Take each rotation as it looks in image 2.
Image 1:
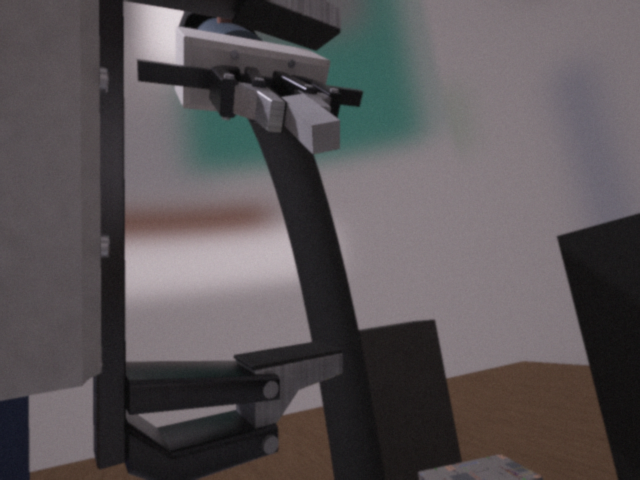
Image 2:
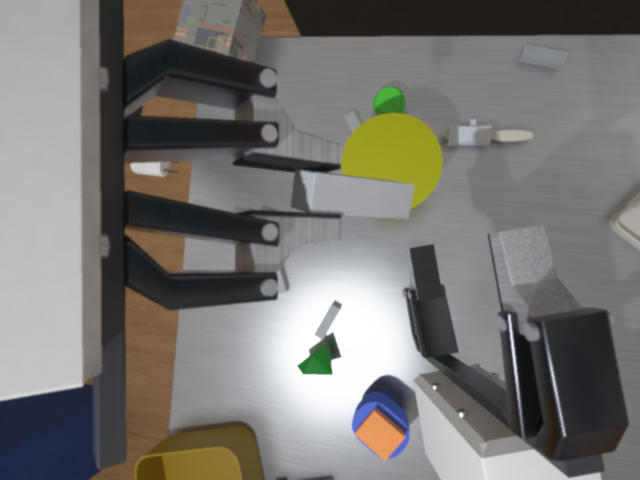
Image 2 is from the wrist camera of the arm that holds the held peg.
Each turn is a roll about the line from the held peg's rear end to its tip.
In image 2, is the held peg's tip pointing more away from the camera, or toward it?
Away
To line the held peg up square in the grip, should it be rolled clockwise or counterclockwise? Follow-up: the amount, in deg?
14° counterclockwise
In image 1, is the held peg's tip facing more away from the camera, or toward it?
Toward
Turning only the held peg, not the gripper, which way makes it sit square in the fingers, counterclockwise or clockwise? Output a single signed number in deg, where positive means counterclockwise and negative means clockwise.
14
